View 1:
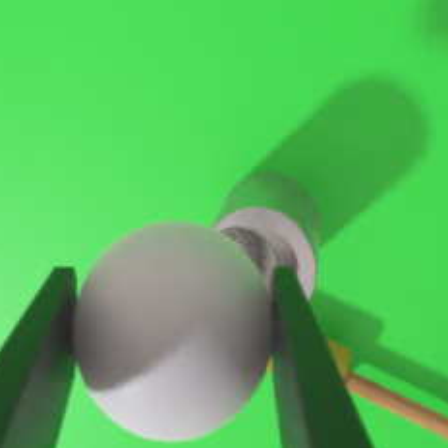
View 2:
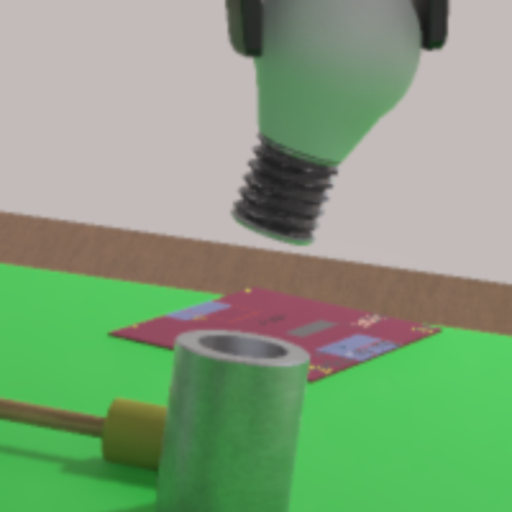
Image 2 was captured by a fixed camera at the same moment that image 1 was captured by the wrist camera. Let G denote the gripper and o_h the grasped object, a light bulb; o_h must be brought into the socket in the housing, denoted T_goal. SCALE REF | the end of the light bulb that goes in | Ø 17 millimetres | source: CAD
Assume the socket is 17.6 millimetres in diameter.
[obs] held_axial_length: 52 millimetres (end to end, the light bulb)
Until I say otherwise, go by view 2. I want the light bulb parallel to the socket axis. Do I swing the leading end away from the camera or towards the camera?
Towards

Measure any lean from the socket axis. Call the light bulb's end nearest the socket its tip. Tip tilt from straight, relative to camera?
2° away from the camera.

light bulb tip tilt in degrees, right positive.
-12

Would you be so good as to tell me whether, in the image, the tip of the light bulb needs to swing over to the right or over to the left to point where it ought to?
It needs to swing 12° over to the right.

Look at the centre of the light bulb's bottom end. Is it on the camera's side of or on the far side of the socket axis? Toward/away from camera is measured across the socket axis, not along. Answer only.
Camera's side

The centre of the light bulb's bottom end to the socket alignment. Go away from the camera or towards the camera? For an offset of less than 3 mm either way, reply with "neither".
Away
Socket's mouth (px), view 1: (258, 267)
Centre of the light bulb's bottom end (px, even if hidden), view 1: (242, 268)
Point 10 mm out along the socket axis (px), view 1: (254, 283)
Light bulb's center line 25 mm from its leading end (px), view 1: (198, 305)
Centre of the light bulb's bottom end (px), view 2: (271, 229)
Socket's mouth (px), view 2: (243, 346)
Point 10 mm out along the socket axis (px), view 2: (250, 295)
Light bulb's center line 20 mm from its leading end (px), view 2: (307, 128)
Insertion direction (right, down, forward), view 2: [-0.13, 0.94, 0.30]
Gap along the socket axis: 24.4 mm
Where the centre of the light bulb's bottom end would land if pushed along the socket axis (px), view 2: (254, 356)
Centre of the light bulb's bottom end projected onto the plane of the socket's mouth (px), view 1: (254, 231)
